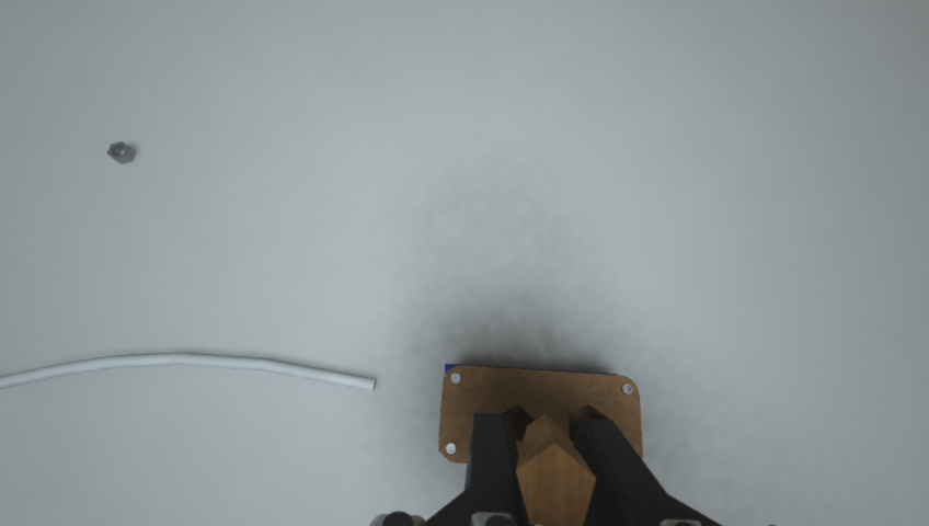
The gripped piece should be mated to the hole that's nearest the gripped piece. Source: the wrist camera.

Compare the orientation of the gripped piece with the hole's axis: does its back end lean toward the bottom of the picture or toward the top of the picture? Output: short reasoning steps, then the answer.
Tip at (544,434)
50 mm back along its center line: (549,456)
If it were straight, that would be at (585,465)
The difference has a component of 7.7 px toward the top of the picture
At about 4.73 px/mm, that's 7.7 / 4.73 = 1.6 mm
Its back end leans asin(1.6 / 50) = 2° that way, so its tip points toward the bottom of the picture
Answer: up
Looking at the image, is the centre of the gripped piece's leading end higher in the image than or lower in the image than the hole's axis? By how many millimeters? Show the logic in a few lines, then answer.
Tip at (544,434), hole at (516,423)
Gap along the axis ≈ 24.3 mm
Pushed straight in, it lands at (533,425)
Its miss has a component of 2.0 px toward the bottom of the picture
Scale that way ≈ 2.6 px/mm
Offset = 2.0 / 2.6 = 0.8 mm
Answer: lower, 0.8 mm
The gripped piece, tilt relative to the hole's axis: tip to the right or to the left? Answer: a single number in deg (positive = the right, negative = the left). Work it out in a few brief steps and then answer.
Tip at (544,434)
50 mm back along its center line: (549,456)
If it were straight, that would be at (585,465)
The difference has a component of 35.1 px to the left
At about 4.29 px/mm, that's 35.1 / 4.29 = 8.2 mm
Its back end leans asin(8.2 / 50) = 9° that way, so its tip points to the right
Answer: 9
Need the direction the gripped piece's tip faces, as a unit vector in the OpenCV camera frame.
[0.17, 0.30, 0.94]
